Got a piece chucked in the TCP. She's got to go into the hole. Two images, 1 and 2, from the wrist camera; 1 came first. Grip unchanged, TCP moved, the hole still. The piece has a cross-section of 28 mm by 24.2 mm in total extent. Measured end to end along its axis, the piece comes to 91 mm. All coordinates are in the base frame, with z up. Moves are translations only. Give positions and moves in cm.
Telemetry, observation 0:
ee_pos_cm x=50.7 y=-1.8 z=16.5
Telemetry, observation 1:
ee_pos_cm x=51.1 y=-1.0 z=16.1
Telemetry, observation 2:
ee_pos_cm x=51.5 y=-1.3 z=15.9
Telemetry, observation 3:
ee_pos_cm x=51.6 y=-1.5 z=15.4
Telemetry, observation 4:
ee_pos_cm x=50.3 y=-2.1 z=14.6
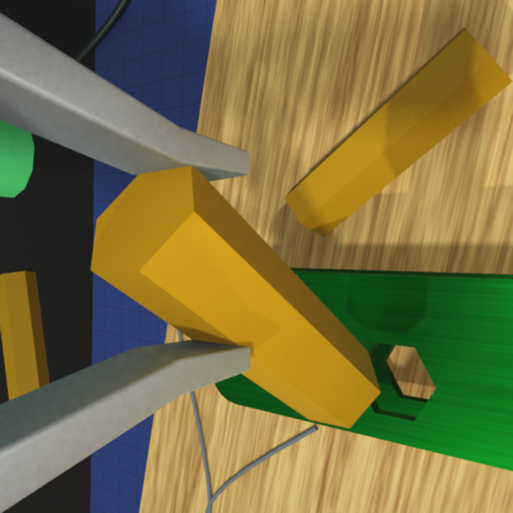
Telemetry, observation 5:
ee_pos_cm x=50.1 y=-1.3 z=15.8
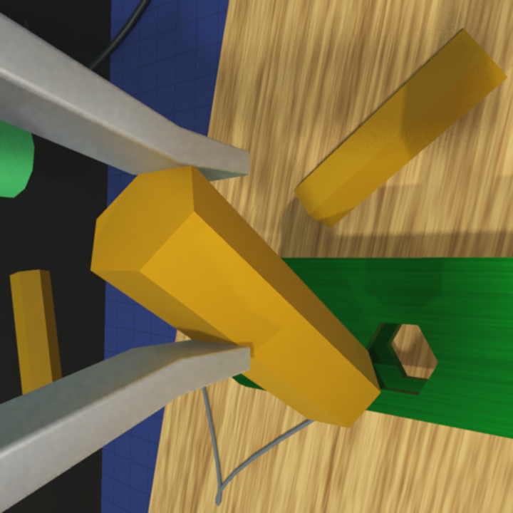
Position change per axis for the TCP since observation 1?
x=-1.0 y=-0.3 z=-0.3
